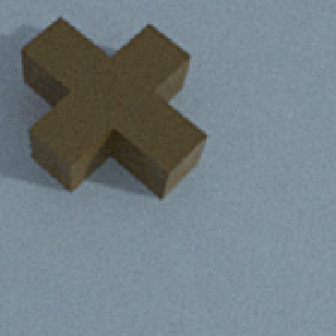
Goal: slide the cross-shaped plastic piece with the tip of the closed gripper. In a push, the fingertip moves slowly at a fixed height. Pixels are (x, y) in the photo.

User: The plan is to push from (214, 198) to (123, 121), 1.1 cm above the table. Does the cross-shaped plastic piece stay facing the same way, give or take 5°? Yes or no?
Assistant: Yes
